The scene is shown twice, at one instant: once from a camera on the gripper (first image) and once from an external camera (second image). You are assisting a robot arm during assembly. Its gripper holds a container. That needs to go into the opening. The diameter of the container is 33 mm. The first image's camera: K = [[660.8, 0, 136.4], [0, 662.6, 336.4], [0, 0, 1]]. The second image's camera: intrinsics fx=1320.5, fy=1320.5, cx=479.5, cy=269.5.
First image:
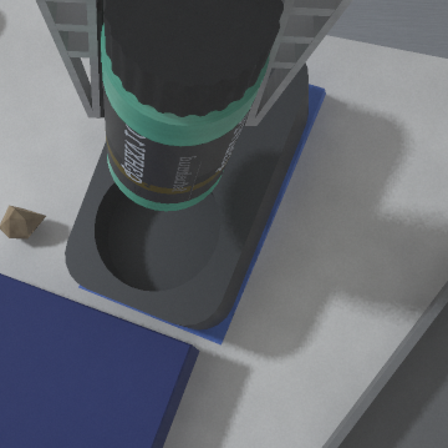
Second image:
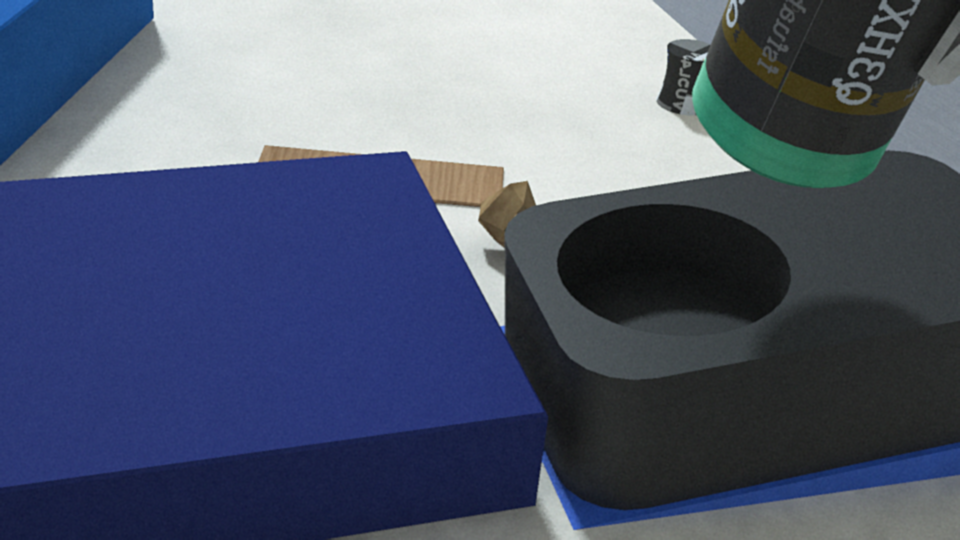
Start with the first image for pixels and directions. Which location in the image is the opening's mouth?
[155, 226]
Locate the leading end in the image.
[165, 155]
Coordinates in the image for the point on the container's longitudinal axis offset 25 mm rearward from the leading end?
[172, 116]
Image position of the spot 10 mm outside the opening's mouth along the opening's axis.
[148, 220]
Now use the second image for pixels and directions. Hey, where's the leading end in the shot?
[782, 129]
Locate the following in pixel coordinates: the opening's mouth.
[672, 265]
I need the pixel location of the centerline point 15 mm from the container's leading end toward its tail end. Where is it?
[816, 57]
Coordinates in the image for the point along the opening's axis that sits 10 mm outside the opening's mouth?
[676, 218]
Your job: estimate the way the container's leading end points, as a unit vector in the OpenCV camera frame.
[-0.21, 0.69, 0.69]
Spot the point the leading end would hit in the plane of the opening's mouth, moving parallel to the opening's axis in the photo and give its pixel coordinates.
[764, 259]
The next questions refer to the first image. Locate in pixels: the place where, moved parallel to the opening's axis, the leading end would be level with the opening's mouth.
[183, 181]
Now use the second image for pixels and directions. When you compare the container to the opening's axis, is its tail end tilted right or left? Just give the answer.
Right
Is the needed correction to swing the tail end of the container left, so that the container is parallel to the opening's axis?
Yes
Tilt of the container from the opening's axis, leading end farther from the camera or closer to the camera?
Farther
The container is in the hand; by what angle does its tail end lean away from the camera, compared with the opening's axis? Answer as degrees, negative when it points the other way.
-7
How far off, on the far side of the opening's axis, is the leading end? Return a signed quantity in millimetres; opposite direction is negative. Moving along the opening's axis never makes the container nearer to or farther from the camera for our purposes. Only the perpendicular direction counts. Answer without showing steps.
5
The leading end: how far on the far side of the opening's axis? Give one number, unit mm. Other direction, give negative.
5
